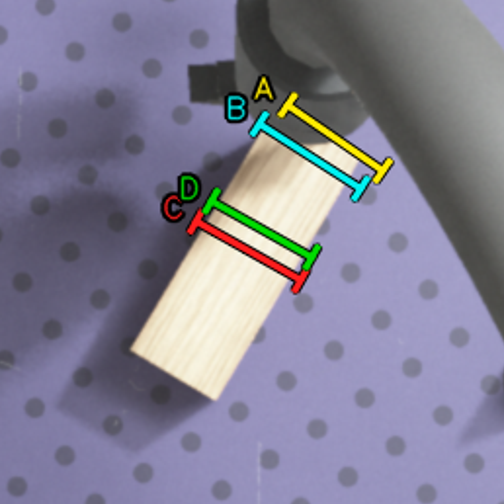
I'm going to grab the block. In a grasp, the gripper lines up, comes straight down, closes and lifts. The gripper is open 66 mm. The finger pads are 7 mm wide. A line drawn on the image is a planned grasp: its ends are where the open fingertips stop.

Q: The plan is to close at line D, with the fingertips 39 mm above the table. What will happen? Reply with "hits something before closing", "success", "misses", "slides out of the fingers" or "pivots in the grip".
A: success
